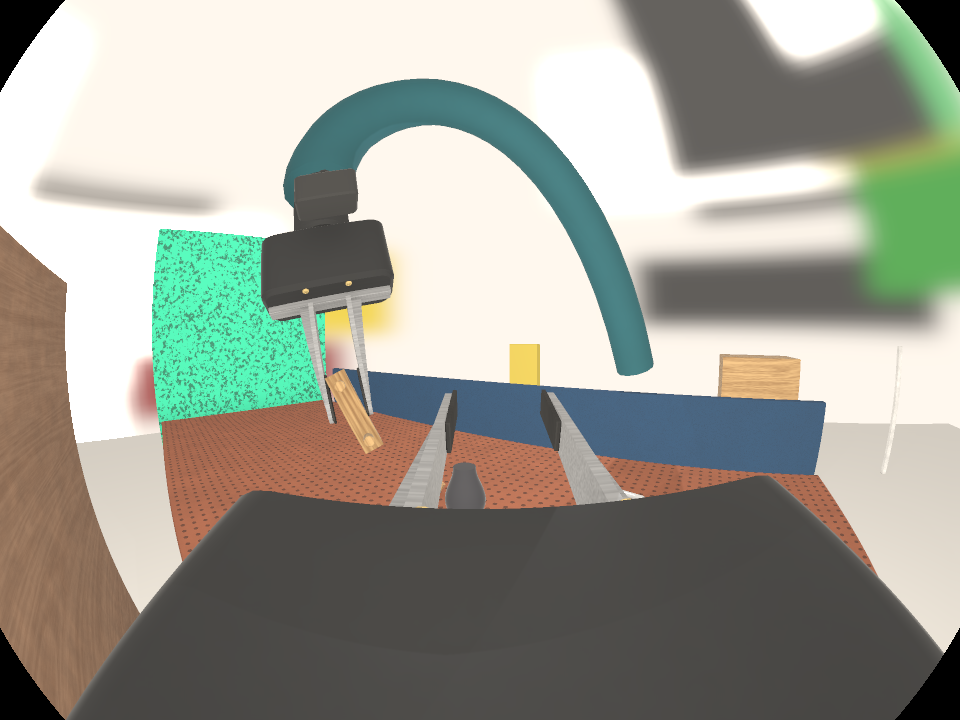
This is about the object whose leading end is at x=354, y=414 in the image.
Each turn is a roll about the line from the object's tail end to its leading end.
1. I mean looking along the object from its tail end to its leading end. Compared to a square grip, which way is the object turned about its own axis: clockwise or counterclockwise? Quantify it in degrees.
15° clockwise

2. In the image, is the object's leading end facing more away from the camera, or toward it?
toward
